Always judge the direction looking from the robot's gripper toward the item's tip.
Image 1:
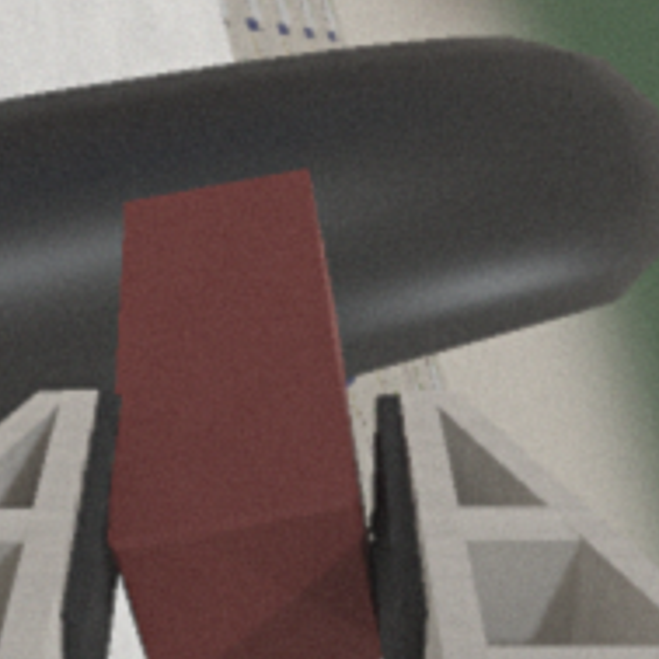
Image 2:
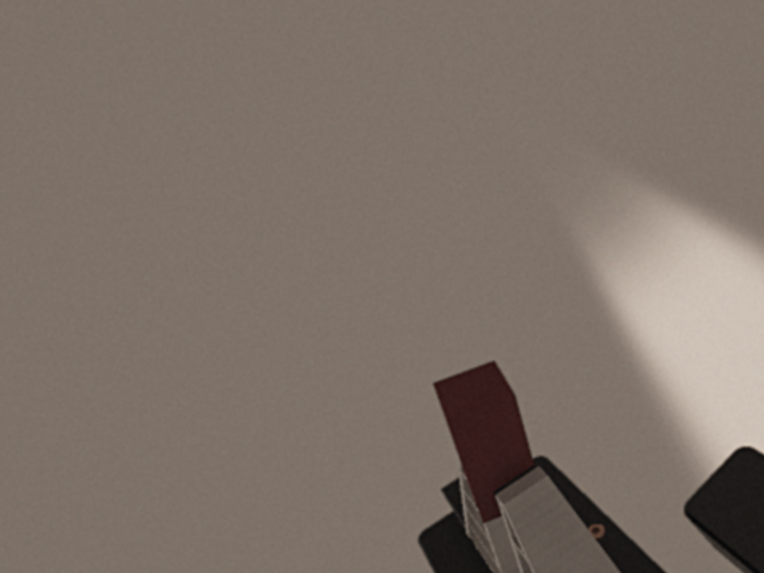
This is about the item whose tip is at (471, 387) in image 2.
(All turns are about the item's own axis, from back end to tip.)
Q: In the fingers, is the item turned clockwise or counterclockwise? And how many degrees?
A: counterclockwise, 10°
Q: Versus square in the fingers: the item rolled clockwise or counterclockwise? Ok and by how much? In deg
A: counterclockwise, 10°
